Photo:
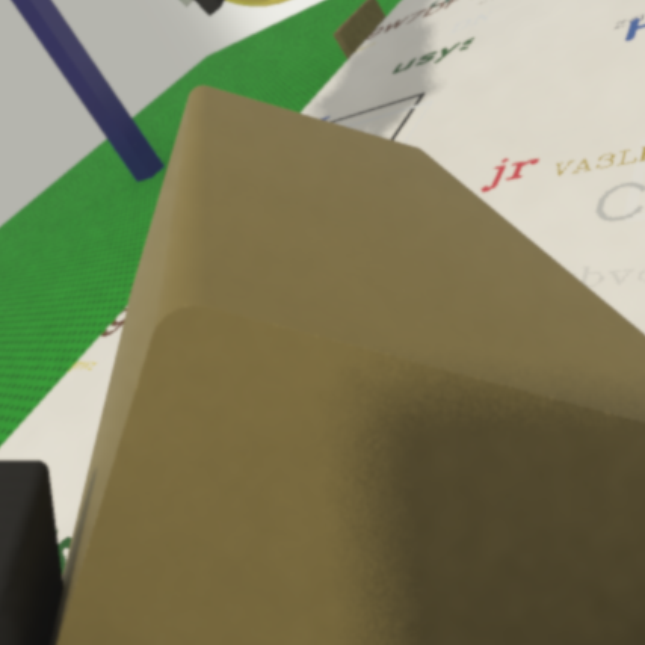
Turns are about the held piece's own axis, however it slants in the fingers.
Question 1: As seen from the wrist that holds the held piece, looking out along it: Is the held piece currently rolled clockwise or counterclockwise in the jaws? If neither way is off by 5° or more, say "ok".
clockwise

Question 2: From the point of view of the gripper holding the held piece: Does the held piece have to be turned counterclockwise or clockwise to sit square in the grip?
counterclockwise
